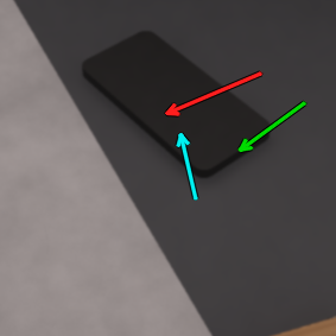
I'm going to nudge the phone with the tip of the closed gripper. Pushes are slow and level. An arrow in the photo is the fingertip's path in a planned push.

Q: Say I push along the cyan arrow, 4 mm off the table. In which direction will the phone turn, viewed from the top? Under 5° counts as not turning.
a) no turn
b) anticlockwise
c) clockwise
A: b
